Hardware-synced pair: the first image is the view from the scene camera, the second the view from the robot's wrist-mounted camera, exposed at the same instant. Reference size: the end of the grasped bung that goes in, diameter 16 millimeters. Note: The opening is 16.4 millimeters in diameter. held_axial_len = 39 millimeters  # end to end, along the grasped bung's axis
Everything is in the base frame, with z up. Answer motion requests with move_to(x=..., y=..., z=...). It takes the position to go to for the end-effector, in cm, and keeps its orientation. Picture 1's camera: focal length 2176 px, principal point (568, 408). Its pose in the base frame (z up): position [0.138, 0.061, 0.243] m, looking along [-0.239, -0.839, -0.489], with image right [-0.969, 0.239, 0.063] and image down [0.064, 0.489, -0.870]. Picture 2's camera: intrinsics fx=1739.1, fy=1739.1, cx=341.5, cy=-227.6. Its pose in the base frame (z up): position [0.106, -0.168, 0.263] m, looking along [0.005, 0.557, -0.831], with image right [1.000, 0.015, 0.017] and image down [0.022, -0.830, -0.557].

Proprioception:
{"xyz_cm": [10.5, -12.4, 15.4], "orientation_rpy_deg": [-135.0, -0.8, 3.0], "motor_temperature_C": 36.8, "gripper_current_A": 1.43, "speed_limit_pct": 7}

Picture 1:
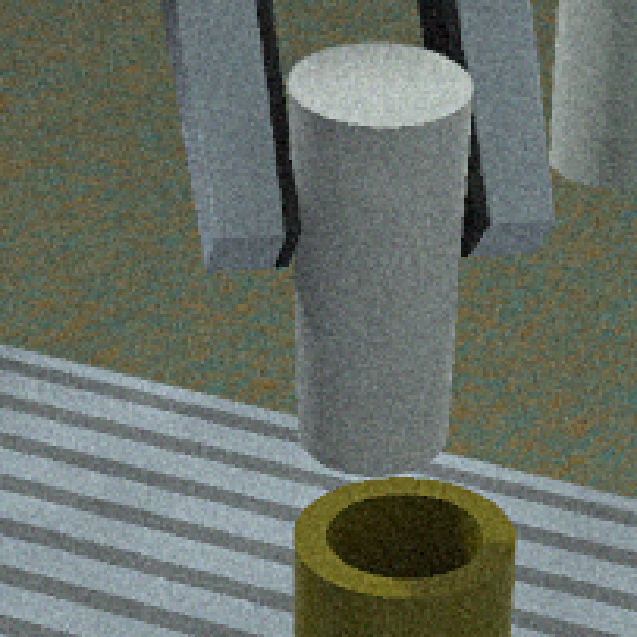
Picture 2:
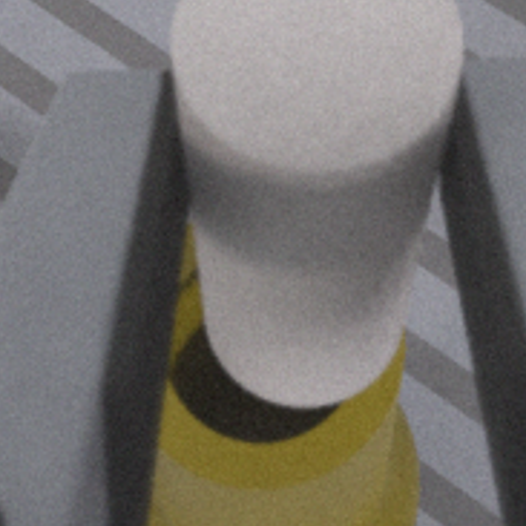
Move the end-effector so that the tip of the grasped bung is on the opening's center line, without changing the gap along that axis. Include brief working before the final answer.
Now at [10.5, -12.4, 15.4]
Move by [-0.3, 0.1, 0.0]
x: 10.5 - 0.3 = 10.2
y: -12.4 + 0.1 = -12.3
z: 15.4 + 0.0 = 15.4
So: move_to(x=10.2, y=-12.3, z=15.4)

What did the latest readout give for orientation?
[-135.0, -0.8, 3.0]

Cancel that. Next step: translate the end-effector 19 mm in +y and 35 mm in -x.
move_to(x=7.0, y=-10.5, z=15.4)
